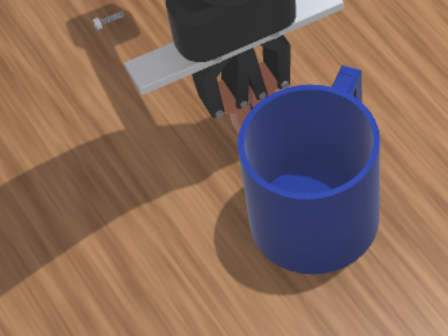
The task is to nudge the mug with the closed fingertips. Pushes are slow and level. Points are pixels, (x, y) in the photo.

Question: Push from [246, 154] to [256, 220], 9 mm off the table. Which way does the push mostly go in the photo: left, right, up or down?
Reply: down

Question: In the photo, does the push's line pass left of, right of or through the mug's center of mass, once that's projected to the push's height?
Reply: Left of it

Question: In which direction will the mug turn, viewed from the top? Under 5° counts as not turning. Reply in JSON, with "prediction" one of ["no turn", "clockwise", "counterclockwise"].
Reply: {"prediction": "counterclockwise"}
